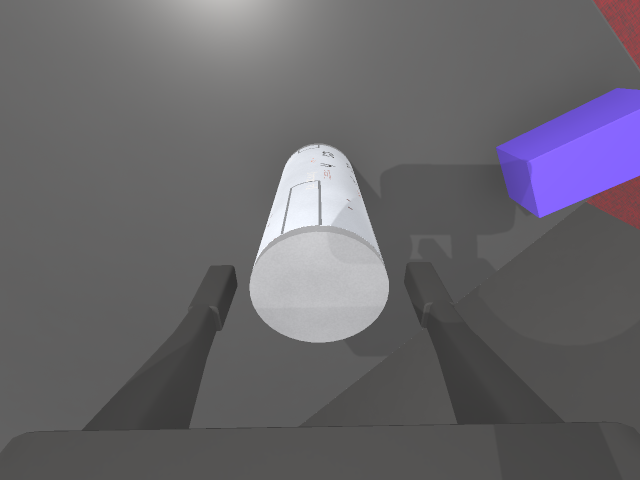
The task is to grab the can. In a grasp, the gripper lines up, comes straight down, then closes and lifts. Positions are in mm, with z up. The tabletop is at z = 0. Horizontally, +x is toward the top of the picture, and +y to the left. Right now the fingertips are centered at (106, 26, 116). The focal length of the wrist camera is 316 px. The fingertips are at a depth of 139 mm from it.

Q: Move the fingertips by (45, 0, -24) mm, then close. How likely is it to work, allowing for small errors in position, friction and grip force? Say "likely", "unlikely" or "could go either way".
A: unlikely

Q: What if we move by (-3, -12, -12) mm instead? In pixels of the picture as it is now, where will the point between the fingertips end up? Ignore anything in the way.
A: (344, 264)

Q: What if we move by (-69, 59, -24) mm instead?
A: (223, 343)

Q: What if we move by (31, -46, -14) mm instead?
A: (426, 195)

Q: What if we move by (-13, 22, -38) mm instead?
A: (280, 254)

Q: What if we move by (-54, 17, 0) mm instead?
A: (288, 359)

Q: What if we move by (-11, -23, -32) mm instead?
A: (361, 256)

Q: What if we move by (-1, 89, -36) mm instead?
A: (155, 237)

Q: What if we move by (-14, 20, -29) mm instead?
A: (283, 265)
